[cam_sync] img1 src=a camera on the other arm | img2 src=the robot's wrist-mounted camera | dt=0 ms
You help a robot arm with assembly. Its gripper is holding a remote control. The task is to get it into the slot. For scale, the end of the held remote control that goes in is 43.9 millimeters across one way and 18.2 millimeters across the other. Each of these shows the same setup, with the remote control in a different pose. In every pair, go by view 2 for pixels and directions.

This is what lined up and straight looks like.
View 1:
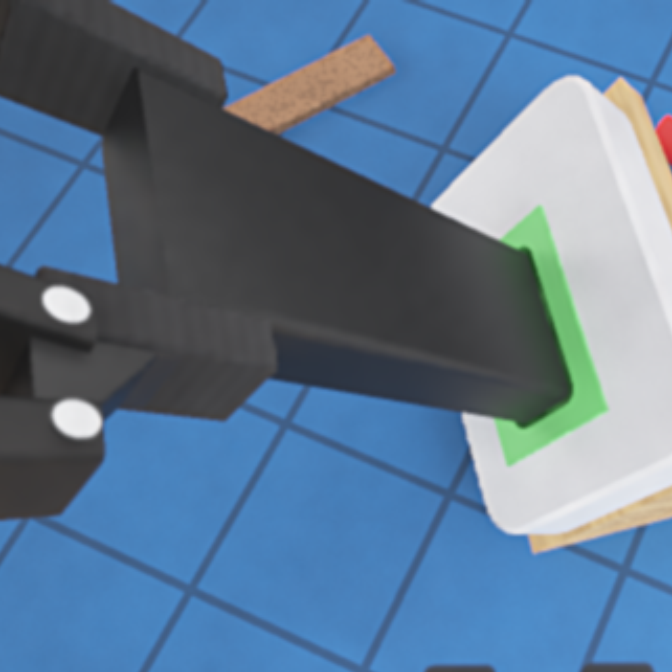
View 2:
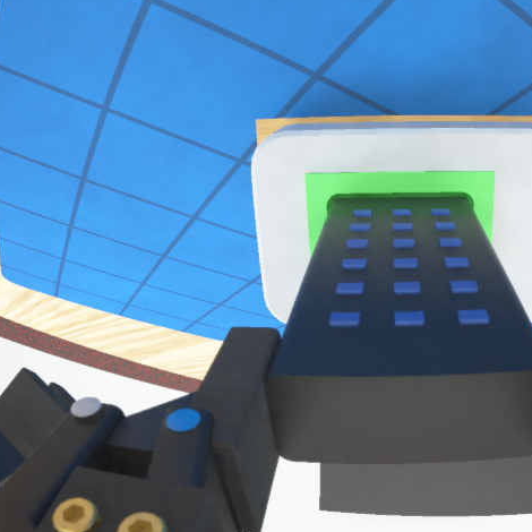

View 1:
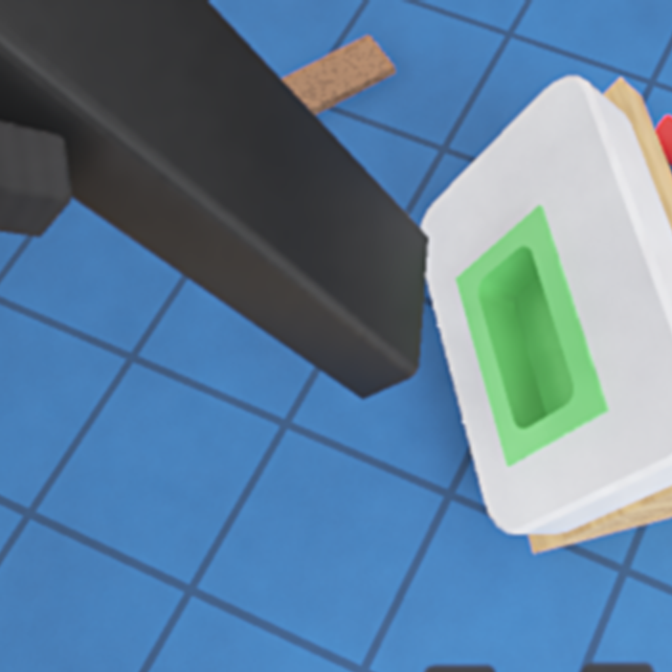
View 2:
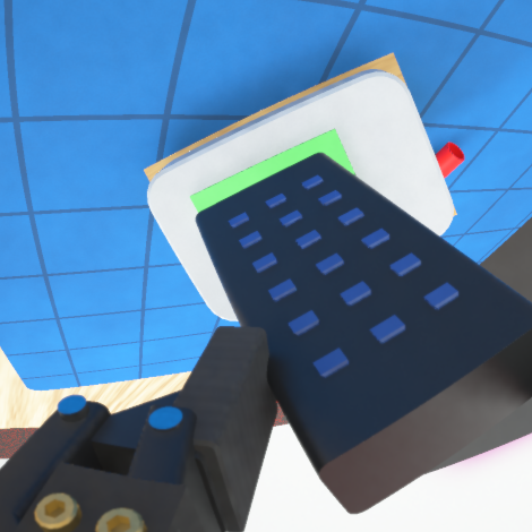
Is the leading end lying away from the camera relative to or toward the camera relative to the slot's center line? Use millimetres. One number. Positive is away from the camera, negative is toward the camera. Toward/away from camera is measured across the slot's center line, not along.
-10.0
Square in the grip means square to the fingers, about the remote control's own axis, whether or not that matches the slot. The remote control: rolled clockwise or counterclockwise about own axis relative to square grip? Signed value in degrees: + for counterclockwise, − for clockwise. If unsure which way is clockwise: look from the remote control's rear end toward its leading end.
15
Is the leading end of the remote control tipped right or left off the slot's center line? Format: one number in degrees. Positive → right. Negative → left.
-22
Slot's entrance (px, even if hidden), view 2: [280, 204]
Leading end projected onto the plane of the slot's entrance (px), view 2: [277, 176]
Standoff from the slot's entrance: 34.0 mm

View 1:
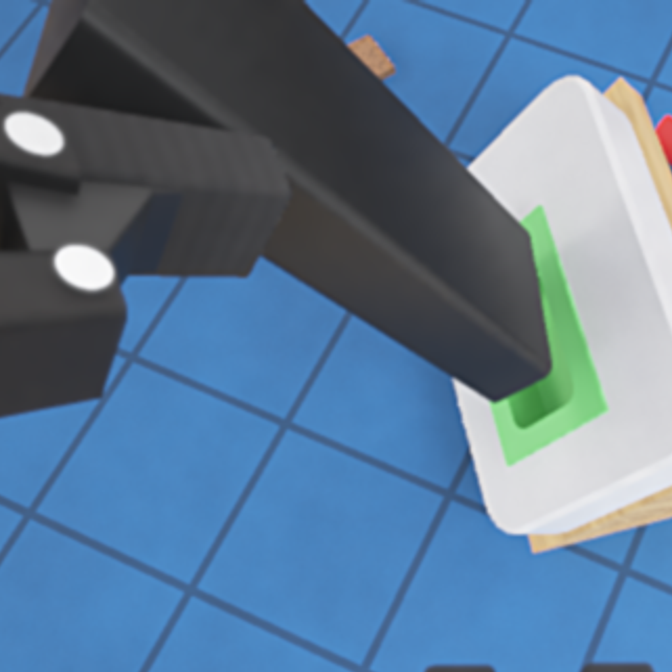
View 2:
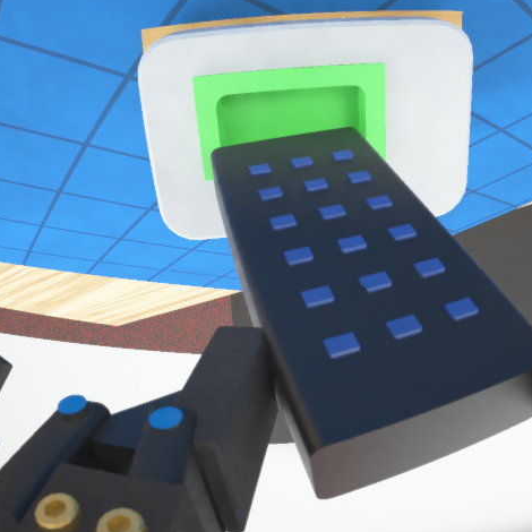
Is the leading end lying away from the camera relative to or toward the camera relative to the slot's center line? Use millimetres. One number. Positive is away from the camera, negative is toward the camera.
8.5
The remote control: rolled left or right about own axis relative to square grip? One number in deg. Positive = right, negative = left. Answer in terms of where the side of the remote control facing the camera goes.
4
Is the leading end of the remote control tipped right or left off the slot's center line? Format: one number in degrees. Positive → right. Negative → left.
-12
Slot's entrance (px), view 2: [292, 122]
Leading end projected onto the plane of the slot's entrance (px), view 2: [286, 148]
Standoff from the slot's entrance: 14.8 mm

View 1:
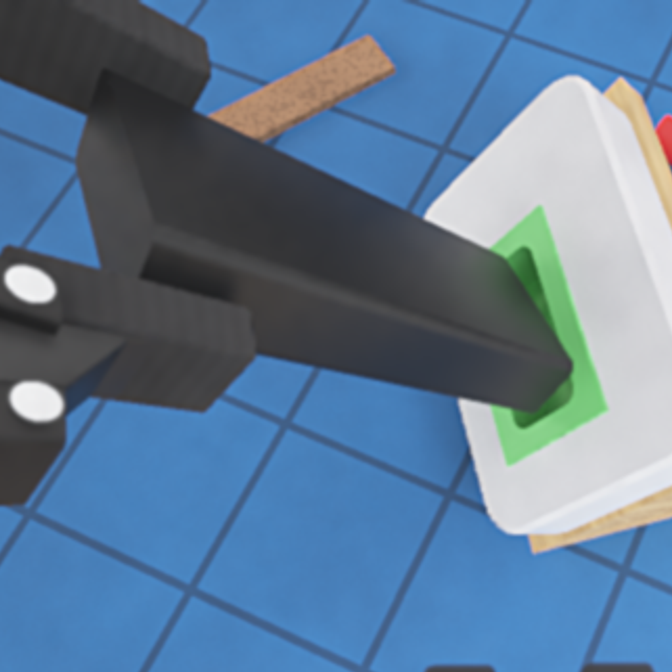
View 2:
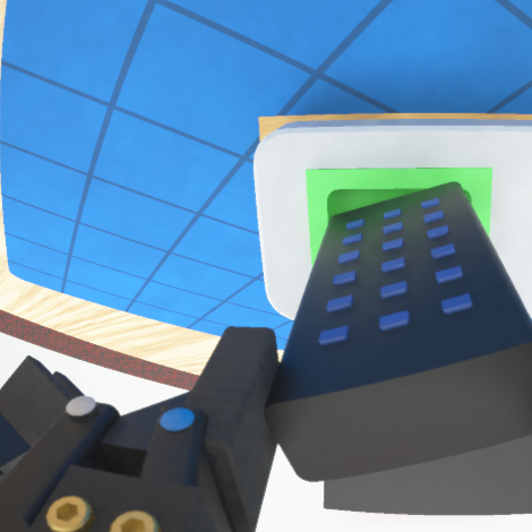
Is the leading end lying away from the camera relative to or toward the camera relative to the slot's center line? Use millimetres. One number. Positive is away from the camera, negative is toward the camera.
0.5
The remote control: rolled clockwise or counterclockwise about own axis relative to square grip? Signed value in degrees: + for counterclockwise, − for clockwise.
16
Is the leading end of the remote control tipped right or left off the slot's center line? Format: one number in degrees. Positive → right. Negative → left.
-1
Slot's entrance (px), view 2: [399, 220]
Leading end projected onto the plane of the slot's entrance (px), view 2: [400, 221]
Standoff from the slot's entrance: 3.2 mm
